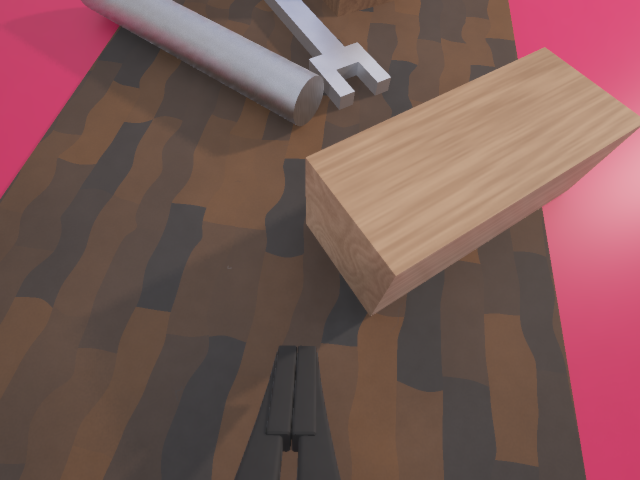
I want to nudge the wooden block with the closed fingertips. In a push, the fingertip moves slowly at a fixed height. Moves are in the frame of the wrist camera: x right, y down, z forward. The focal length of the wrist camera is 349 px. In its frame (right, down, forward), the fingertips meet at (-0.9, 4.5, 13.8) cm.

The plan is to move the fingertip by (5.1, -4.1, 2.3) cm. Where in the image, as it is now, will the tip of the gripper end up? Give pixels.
(410, 247)

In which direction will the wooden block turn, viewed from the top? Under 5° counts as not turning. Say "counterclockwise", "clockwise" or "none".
none

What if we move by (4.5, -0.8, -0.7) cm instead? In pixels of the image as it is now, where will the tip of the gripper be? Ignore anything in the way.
(417, 338)

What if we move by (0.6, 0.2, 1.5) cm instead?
(314, 347)

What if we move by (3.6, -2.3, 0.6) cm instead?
(385, 292)

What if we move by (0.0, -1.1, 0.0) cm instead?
(297, 325)

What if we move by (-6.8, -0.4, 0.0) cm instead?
(125, 343)
